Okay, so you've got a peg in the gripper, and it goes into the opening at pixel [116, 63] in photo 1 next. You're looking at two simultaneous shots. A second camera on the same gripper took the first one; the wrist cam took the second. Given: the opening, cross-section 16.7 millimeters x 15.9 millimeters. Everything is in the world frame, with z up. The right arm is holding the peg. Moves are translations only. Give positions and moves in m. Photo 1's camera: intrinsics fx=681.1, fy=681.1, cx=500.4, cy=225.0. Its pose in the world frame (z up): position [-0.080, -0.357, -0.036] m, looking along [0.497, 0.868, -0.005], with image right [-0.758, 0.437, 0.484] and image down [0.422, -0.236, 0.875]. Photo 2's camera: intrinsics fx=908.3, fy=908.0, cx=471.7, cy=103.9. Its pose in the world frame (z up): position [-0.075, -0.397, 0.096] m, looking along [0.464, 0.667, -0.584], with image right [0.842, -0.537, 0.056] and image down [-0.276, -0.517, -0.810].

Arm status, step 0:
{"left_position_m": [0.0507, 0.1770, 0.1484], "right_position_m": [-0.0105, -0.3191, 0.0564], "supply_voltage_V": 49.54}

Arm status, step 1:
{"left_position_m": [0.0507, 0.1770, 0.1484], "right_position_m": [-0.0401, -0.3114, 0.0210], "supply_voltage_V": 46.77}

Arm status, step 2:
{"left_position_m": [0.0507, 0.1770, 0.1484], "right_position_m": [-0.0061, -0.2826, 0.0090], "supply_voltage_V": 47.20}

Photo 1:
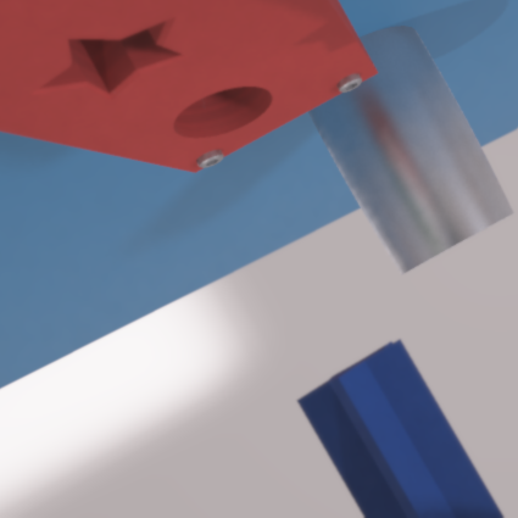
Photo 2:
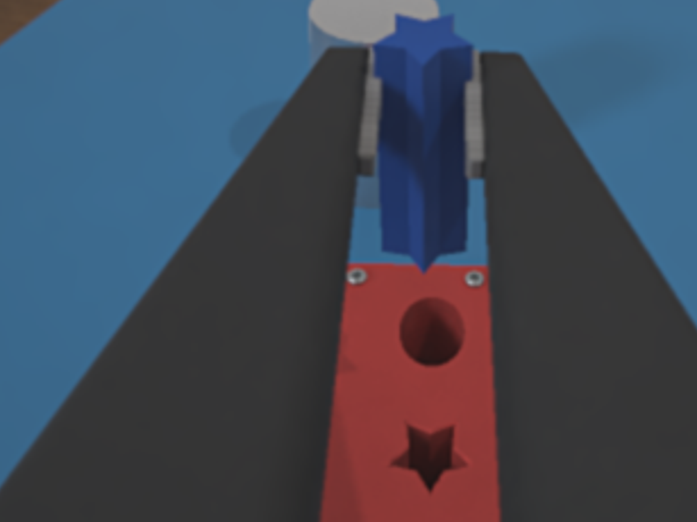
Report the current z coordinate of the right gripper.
0.0090
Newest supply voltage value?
47.20 V
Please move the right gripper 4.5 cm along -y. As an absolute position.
[-0.0061, -0.3276, 0.0090]
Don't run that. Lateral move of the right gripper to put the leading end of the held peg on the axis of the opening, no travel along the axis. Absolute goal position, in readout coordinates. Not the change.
[-0.0122, -0.2978, 0.0090]
